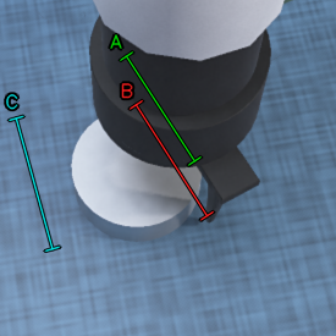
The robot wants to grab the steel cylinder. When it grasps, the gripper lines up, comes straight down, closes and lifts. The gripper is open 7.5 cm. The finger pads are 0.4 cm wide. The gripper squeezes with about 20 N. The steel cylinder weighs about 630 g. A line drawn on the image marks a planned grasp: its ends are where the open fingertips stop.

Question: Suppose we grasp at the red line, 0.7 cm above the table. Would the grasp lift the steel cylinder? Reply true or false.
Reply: false
